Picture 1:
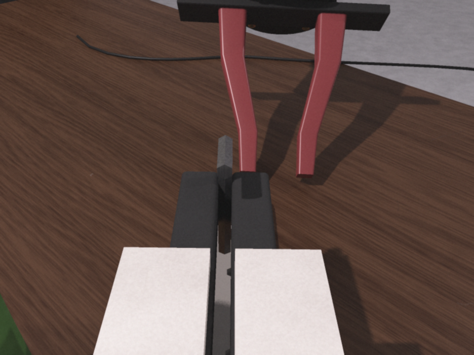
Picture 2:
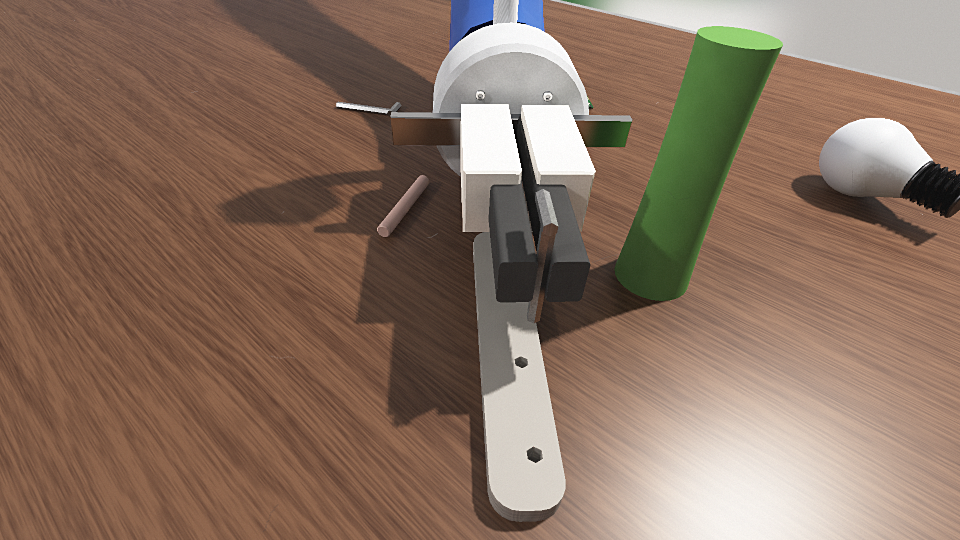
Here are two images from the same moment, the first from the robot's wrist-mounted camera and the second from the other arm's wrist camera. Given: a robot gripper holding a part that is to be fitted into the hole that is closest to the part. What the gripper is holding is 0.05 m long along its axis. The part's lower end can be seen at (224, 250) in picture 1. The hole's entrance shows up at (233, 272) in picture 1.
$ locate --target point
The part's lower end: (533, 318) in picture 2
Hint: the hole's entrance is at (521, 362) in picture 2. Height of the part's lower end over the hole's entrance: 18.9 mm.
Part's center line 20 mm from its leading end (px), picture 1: (224, 209)
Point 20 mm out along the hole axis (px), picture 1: (233, 237)
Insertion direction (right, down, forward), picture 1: [-0.01, 0.81, 0.58]
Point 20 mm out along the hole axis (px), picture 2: (526, 328)
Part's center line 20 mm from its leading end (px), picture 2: (539, 282)
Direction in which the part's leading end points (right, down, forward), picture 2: [-0.04, 0.73, 0.68]
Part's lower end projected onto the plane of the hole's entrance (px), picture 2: (527, 349)
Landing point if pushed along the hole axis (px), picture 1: (224, 283)
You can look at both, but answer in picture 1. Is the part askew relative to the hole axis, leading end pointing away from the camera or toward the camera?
Toward
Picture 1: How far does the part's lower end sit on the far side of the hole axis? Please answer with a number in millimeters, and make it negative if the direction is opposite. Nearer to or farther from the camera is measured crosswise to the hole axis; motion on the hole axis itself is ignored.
-6.3
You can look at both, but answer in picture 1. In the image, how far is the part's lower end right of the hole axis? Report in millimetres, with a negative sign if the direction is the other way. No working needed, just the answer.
-3.4
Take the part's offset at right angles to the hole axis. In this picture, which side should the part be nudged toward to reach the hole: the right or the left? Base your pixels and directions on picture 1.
It should be nudged toward the right.
